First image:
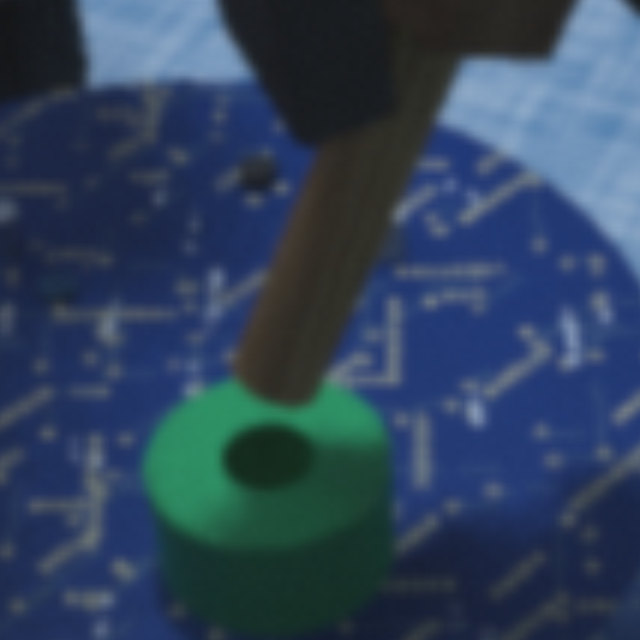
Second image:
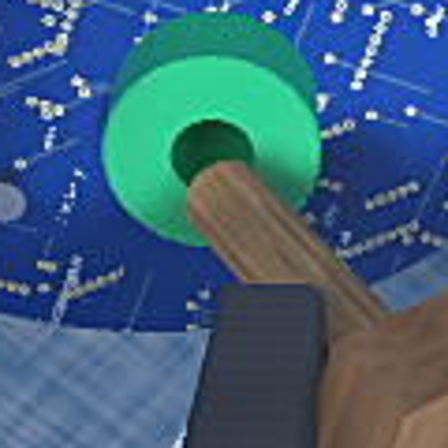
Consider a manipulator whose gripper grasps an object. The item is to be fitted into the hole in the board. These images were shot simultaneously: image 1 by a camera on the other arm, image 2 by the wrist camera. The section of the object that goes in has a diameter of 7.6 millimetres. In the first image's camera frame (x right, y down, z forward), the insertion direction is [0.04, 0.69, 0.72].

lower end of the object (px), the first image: [274, 378]
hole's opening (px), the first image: [268, 456]
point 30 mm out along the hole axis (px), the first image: [237, 170]
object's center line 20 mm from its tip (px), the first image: [360, 174]
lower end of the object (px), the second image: [223, 197]
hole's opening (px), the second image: [212, 156]
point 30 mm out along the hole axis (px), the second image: [200, 333]
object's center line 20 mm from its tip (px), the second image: [319, 302]
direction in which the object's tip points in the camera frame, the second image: [-0.52, -0.39, 0.76]
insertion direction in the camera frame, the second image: [-0.12, -0.45, 0.89]
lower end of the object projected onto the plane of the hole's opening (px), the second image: [225, 155]
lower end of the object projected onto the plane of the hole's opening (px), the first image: [281, 450]
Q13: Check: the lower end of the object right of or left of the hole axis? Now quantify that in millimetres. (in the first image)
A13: 1 mm right
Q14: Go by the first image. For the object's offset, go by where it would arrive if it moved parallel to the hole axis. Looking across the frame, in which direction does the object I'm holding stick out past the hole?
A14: To the right.
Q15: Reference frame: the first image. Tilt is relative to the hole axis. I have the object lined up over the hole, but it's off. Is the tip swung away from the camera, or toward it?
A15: Toward the camera.
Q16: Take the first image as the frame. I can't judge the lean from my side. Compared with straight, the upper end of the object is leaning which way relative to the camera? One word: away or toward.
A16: away
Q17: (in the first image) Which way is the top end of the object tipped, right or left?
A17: It's tipped right.
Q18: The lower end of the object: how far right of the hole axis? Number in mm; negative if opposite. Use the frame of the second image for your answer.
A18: 1
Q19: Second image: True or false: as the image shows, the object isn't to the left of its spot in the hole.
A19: True
